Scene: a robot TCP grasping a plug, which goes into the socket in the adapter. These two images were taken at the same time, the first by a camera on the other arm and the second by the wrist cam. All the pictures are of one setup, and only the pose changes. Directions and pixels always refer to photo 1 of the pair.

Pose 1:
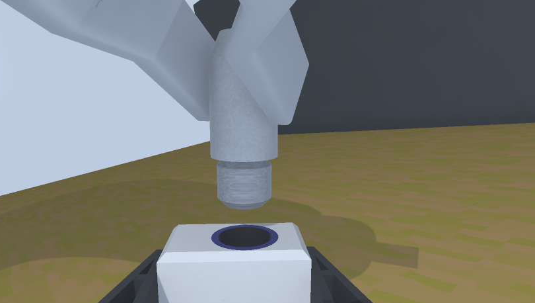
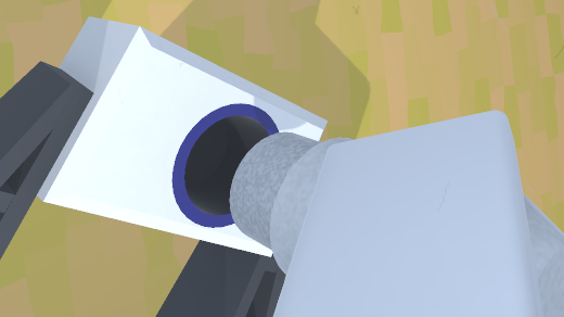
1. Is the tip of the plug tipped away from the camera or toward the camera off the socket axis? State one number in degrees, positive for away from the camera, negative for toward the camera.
0
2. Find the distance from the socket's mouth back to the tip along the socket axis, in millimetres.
10 mm

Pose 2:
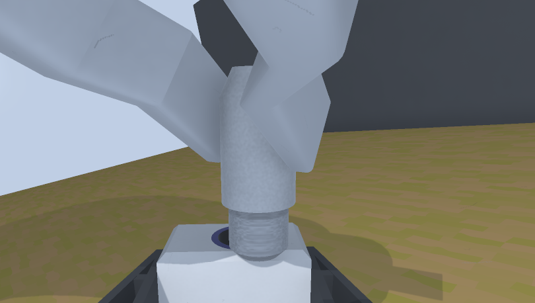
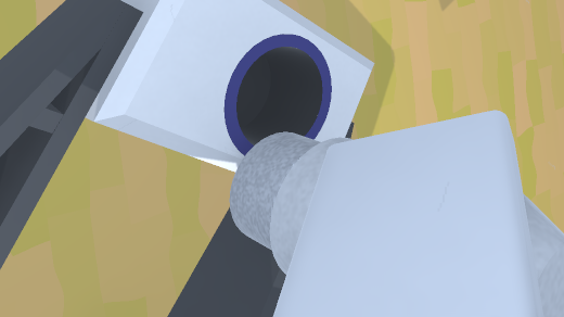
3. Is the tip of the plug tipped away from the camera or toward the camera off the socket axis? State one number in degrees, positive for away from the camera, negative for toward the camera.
0
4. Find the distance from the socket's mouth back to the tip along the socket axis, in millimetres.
0 mm

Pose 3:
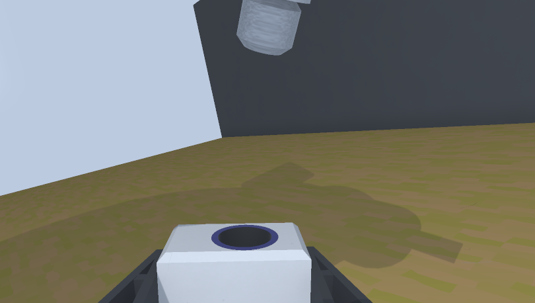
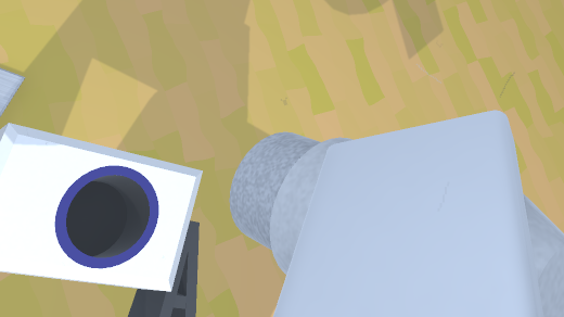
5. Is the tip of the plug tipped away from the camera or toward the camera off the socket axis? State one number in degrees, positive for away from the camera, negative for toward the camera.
17
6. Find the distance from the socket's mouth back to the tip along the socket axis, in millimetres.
53 mm

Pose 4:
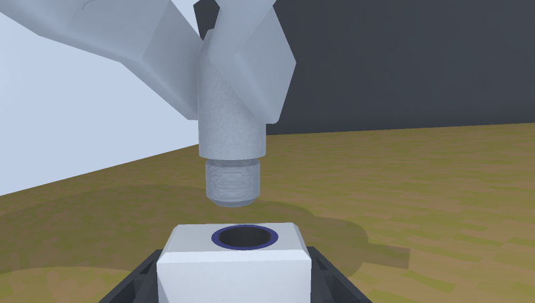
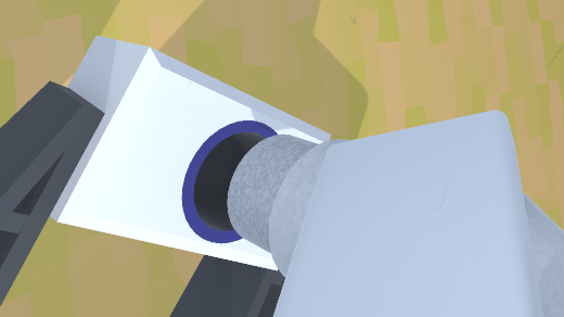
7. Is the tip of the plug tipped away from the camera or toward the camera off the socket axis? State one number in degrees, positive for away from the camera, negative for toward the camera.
0
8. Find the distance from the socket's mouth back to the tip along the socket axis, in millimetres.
10 mm

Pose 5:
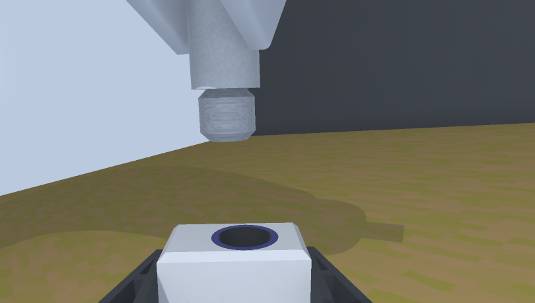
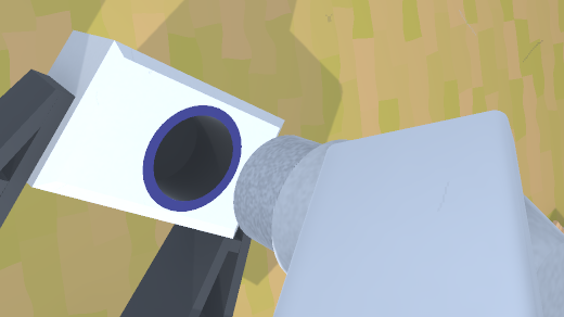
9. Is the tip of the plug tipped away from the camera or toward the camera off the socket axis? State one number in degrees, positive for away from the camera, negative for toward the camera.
0
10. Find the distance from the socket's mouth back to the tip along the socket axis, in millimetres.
28 mm

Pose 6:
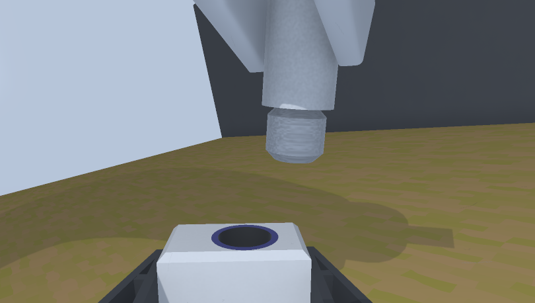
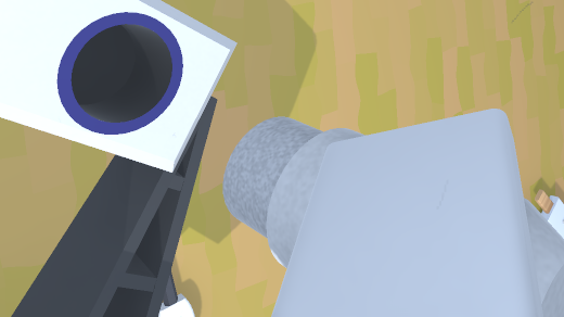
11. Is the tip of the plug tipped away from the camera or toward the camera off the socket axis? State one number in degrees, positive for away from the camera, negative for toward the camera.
2
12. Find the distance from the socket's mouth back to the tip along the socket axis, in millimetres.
24 mm
